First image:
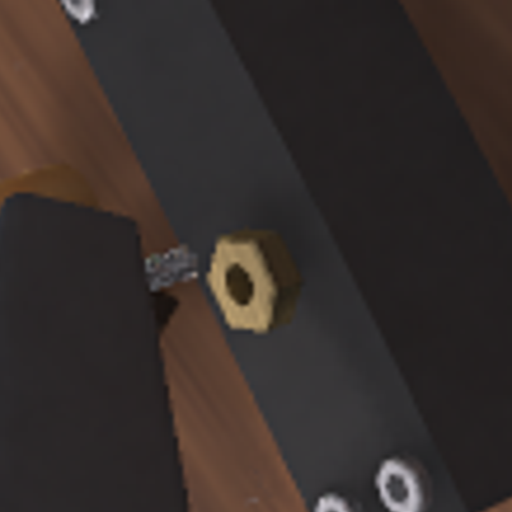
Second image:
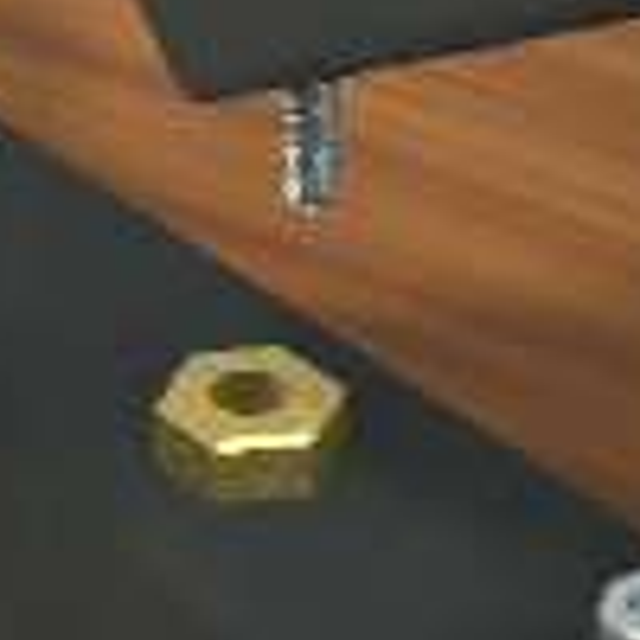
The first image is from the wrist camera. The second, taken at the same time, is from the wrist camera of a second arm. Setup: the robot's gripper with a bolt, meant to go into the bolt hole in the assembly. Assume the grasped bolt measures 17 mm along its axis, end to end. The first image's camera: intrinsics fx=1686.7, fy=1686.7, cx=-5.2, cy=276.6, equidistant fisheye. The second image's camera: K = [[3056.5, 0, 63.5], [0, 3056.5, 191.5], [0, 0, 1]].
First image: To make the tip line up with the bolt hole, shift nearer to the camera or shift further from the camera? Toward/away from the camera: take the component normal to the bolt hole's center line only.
Further
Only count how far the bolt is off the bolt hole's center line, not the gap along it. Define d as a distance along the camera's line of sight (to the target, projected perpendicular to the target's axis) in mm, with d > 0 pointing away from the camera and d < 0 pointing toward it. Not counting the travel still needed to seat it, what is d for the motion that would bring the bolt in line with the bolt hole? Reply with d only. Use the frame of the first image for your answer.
5
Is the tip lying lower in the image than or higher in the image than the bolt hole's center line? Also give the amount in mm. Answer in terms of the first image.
Higher, 4 mm
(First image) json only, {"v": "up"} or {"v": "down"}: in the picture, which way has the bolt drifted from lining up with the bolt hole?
{"v": "up"}
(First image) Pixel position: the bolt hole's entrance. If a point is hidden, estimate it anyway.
x=239, y=285
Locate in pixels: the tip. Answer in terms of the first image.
x=187, y=262
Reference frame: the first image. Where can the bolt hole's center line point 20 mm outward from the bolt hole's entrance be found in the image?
x=72, y=339
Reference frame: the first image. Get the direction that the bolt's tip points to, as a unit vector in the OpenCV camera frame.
[0.84, -0.26, 0.48]
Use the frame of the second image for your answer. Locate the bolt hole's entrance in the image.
x=249, y=392
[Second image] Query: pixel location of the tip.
x=311, y=194
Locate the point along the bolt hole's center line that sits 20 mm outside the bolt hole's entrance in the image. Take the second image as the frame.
x=249, y=62
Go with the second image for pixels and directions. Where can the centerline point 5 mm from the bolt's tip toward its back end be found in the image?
x=311, y=113
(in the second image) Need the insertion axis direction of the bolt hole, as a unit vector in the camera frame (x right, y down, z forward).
[0.03, 0.86, 0.51]
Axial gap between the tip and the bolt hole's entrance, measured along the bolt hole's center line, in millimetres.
9 mm
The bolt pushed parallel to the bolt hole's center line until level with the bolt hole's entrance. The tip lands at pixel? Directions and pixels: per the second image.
x=309, y=335
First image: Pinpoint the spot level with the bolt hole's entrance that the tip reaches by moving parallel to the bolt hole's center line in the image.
x=261, y=239
